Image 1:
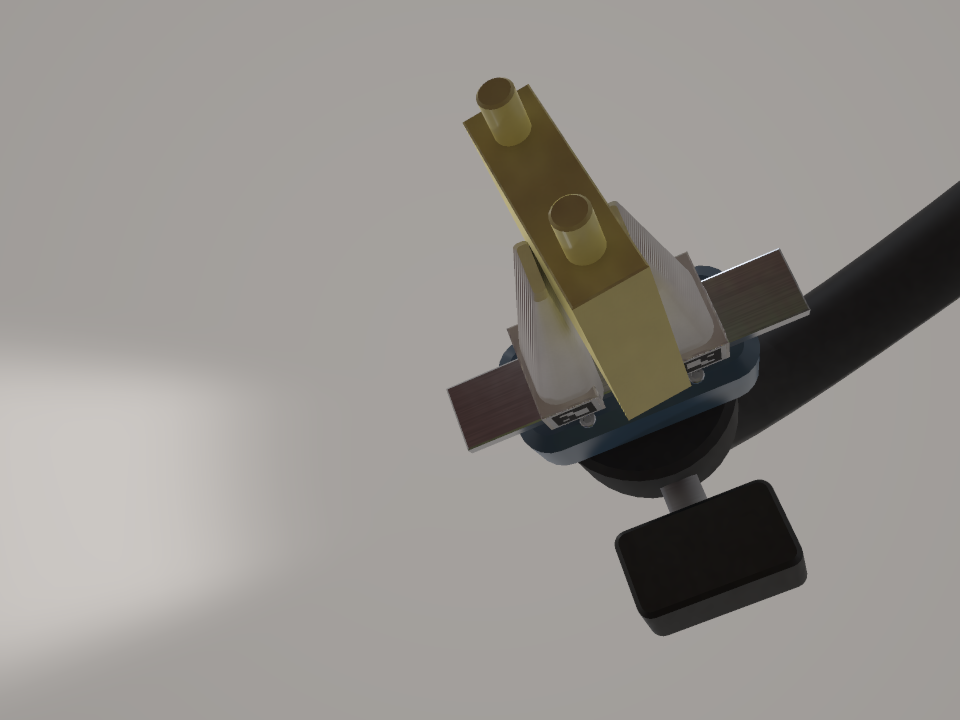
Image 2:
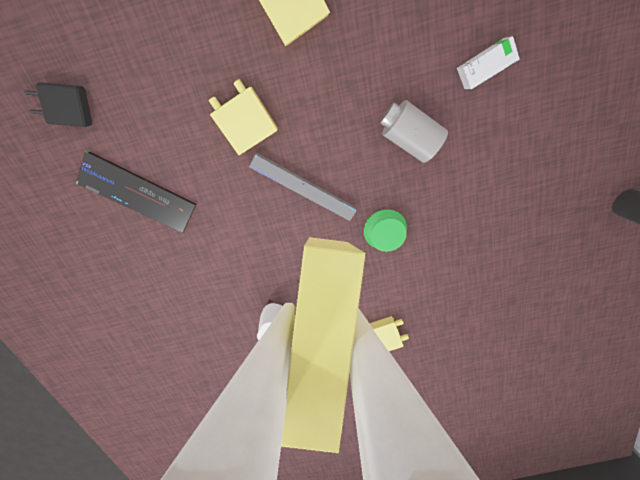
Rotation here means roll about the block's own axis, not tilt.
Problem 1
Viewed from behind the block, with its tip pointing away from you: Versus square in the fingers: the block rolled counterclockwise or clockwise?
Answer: clockwise
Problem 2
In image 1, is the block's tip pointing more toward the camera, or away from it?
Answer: toward
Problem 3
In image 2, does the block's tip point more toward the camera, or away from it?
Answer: away
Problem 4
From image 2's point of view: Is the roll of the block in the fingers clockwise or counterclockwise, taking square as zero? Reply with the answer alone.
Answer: clockwise
